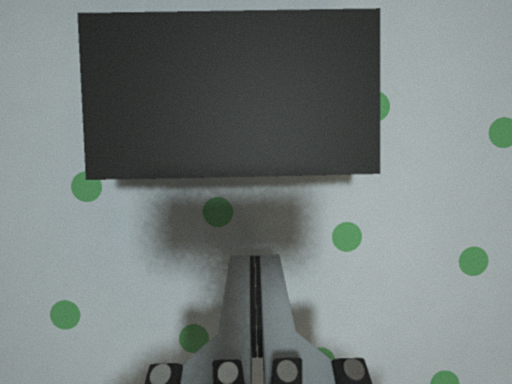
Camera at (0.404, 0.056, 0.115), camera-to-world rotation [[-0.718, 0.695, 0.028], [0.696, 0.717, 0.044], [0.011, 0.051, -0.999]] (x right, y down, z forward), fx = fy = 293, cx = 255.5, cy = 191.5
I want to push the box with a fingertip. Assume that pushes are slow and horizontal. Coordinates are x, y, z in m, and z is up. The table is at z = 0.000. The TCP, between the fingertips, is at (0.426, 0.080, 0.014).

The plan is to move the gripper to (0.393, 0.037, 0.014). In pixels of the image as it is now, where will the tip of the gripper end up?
(235, 115)

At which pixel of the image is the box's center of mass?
(234, 104)

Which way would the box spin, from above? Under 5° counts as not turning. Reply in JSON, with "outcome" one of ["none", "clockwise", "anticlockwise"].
{"outcome": "none"}

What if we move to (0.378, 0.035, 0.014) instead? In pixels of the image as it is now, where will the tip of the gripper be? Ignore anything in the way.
(263, 79)

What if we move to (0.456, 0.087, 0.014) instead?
(207, 344)
